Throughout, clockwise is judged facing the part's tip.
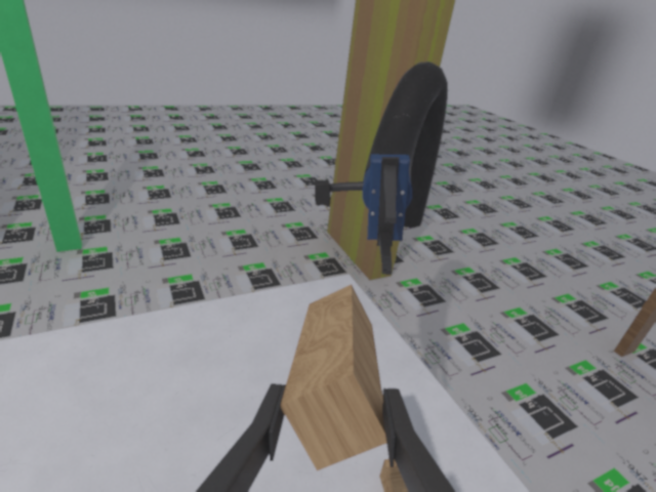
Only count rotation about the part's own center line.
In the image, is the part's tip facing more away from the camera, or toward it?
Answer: away
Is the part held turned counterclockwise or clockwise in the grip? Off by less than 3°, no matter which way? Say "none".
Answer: clockwise
